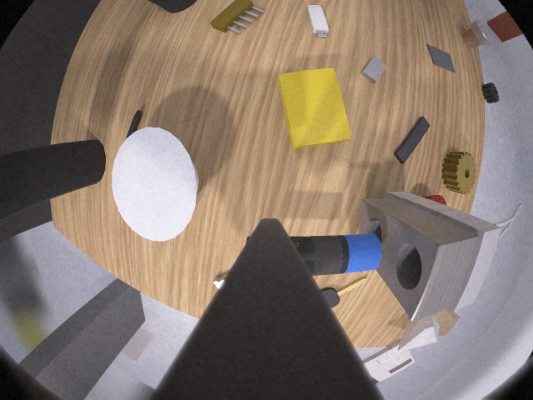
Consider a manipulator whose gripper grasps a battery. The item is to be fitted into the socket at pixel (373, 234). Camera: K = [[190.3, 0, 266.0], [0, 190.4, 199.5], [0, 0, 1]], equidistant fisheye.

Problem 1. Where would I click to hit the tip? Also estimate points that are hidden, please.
(372, 251)
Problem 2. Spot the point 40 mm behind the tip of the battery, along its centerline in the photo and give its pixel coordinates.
(305, 256)
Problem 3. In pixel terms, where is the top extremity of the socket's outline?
(372, 218)
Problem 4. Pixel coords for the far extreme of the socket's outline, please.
(367, 236)
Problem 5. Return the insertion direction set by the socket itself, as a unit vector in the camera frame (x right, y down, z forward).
[1.00, -0.02, -0.10]
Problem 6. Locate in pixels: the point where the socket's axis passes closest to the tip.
(363, 235)
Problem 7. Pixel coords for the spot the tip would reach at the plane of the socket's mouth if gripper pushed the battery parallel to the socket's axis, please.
(382, 250)
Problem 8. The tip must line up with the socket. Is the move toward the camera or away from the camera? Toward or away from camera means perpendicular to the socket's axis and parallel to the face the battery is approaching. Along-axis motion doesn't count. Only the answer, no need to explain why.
away
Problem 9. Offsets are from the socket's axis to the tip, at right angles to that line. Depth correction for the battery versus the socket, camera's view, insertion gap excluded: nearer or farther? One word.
farther
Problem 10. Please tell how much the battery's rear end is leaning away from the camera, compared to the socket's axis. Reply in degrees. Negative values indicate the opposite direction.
-5
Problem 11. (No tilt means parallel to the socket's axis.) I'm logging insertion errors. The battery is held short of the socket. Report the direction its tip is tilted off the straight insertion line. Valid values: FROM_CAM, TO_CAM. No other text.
FROM_CAM
